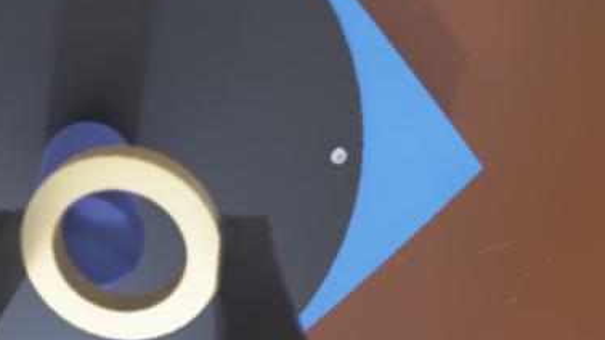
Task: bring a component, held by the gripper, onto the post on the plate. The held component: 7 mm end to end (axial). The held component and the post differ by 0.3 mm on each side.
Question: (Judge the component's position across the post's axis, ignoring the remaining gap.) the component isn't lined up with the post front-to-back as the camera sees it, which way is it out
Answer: forward, toward the camera

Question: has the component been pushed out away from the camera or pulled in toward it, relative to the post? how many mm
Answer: pulled in toward the camera, 3 mm

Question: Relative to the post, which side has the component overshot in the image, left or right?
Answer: Right

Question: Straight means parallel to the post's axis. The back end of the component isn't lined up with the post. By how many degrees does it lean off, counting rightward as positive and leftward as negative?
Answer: -11.7°

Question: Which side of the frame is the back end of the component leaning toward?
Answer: Left

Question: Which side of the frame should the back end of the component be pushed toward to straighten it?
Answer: Right
